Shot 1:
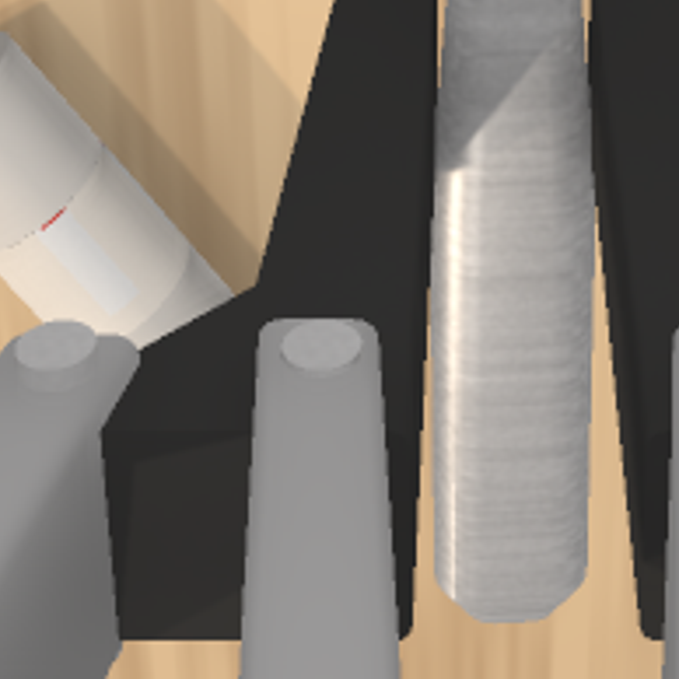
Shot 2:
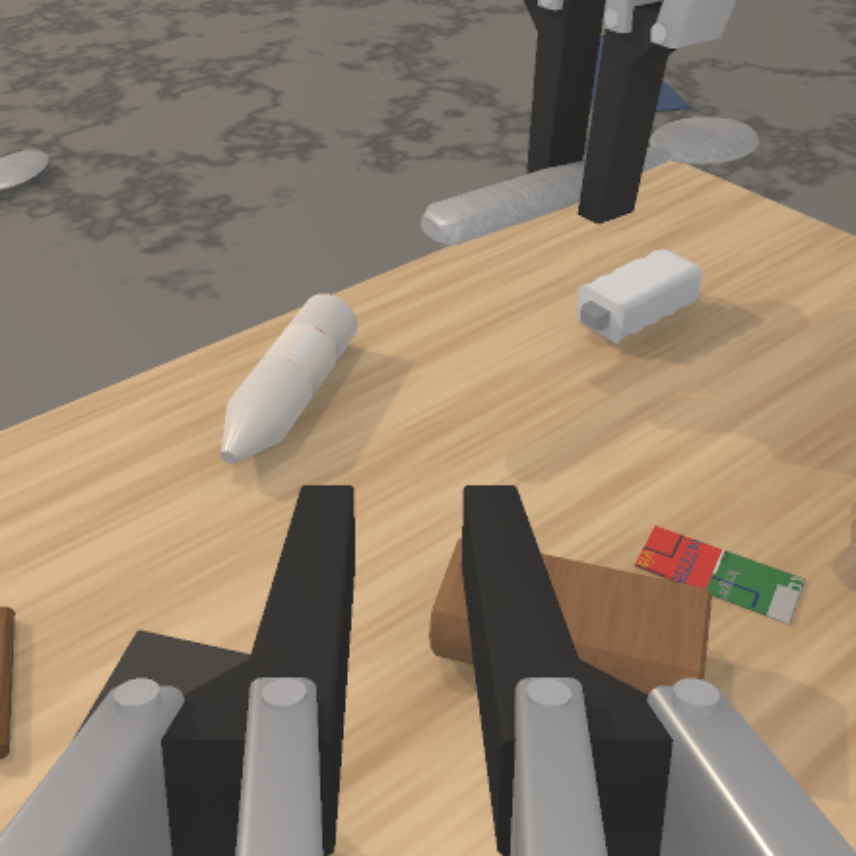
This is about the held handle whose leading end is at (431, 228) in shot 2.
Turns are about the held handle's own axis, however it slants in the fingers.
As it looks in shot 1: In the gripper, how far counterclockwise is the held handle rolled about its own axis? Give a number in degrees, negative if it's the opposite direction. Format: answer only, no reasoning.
4.2
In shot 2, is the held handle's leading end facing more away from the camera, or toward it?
toward
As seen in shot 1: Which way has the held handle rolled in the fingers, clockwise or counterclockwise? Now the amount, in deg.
counterclockwise, 4.2°
